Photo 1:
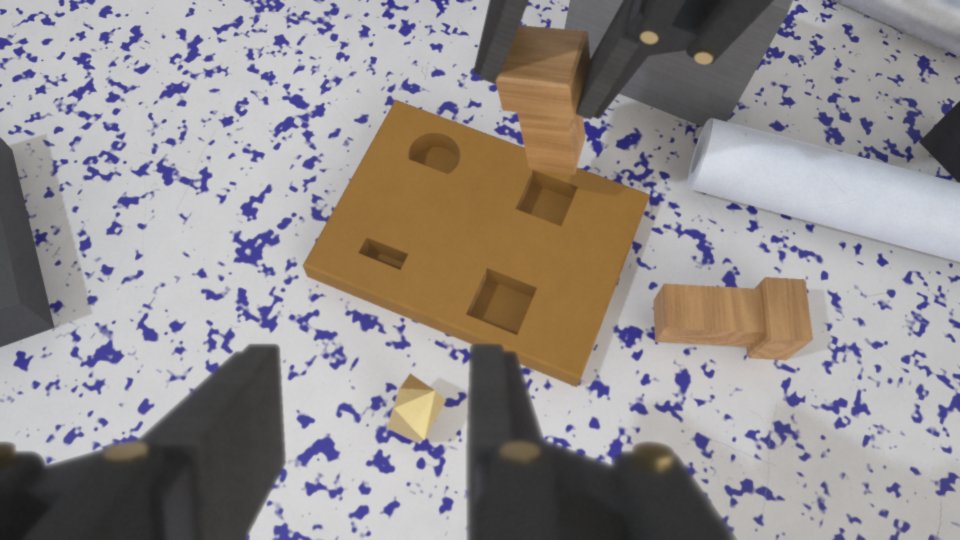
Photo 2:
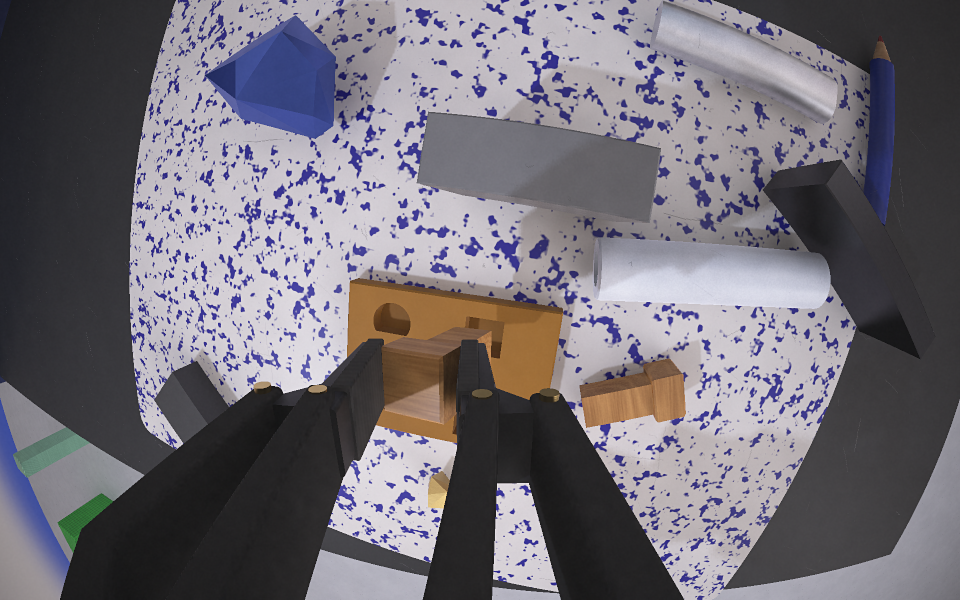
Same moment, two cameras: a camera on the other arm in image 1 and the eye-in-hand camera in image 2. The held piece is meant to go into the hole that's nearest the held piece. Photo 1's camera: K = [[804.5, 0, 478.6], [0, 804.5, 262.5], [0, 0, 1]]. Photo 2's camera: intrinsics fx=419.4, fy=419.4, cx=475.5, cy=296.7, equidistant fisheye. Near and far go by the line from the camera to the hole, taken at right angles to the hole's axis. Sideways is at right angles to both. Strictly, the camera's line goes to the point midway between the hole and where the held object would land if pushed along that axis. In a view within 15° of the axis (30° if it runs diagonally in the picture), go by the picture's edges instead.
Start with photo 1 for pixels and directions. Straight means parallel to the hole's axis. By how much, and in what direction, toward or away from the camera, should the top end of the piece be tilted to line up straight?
2° toward the camera
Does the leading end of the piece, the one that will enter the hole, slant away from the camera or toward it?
toward
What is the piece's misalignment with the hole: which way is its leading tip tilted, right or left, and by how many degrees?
Right, 13 degrees
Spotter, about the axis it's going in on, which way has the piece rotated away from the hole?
Counterclockwise
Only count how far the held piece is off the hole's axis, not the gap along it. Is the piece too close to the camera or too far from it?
Too far
